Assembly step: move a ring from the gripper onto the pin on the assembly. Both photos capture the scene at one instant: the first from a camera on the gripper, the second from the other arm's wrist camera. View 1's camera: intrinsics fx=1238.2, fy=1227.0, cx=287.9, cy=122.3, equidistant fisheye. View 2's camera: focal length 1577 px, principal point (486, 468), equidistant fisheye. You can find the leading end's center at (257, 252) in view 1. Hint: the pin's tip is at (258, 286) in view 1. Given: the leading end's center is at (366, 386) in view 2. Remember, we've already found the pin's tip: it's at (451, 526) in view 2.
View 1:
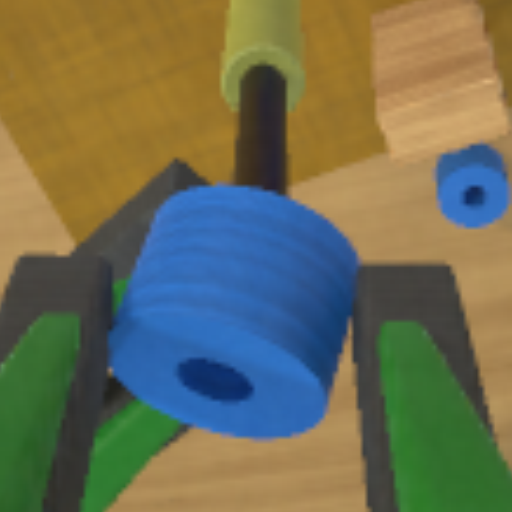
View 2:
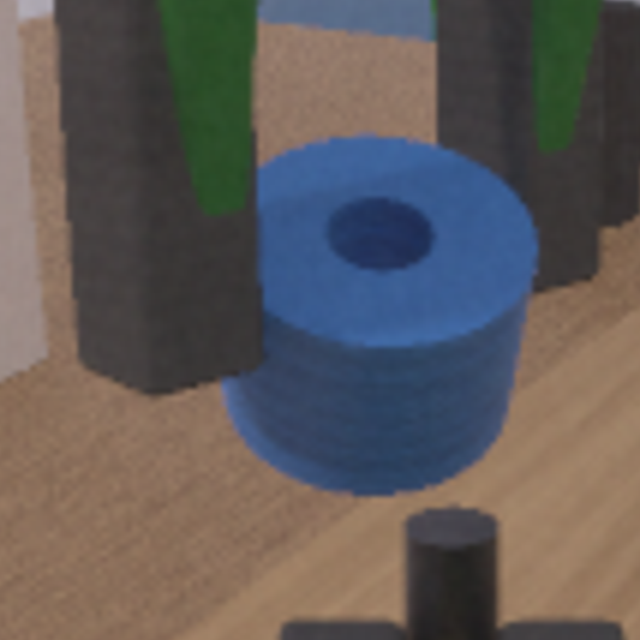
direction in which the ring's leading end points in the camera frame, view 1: [0.24, -0.72, 0.65]
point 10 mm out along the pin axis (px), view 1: (257, 338)

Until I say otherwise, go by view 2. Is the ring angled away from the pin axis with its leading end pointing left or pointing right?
left

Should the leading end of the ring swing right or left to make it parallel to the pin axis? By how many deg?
right, 5°
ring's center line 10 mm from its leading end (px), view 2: (375, 285)
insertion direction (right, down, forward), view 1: [-0.01, -0.40, 0.92]

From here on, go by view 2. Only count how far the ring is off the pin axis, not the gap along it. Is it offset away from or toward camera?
Away

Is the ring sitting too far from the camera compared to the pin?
Yes
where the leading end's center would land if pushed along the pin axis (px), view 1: (258, 213)
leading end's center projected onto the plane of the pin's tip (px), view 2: (369, 491)
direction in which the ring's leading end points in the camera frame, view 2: [-0.11, 0.64, 0.76]
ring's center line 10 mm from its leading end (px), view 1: (228, 338)
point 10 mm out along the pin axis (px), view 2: (450, 391)

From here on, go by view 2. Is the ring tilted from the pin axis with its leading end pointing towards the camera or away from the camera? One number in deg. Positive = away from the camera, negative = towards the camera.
28

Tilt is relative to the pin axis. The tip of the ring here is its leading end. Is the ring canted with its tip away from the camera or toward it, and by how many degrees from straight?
Tip away from the camera, 28°
